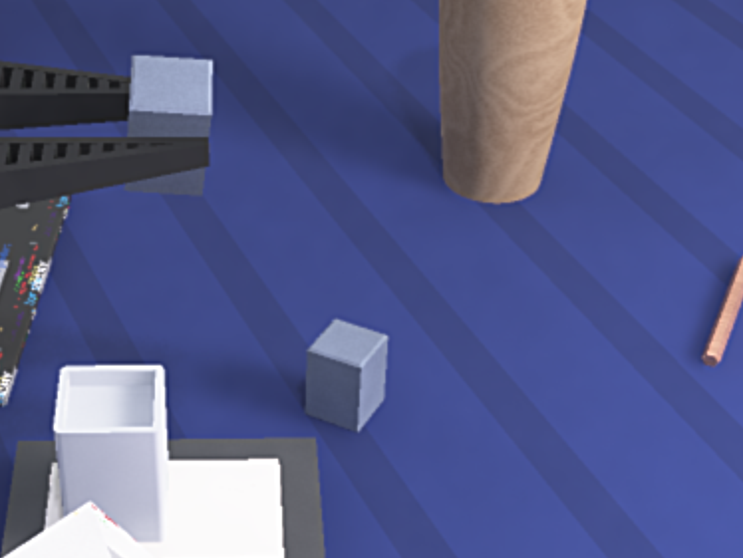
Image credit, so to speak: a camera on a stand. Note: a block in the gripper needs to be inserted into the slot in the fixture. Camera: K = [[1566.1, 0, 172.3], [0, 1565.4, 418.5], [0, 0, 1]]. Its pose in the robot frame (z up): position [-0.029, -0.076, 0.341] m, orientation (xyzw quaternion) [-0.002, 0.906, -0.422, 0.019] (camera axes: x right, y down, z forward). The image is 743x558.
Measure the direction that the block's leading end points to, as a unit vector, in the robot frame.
[0.10, -0.23, -0.97]
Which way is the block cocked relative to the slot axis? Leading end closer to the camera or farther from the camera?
farther
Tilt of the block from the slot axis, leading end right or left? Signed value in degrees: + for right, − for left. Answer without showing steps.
-4.9
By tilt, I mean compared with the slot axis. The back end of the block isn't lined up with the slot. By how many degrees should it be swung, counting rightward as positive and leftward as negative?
-4.9°
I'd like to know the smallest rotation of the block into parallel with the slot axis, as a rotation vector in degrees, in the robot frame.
[13, 6, 0]
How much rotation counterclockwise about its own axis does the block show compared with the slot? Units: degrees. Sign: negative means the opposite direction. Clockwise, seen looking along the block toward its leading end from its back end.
-0.1
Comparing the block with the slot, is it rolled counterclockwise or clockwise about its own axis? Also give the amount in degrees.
0.1 degrees clockwise
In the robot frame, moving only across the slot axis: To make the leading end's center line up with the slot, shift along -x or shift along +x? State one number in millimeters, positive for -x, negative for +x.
-19
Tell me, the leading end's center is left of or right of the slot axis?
right
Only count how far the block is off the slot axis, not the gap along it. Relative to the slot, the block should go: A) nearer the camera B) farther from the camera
B
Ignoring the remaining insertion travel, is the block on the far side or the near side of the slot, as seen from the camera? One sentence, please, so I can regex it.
It is on the near side.
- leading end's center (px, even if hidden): [164, 168]
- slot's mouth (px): [109, 398]
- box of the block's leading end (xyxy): [127, 141, 199, 195]
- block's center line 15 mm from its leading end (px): [167, 124]
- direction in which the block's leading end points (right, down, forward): [-0.07, 0.60, 0.80]
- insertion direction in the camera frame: [0.03, 0.77, 0.64]
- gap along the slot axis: 76 mm
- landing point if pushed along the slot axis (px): [173, 398]
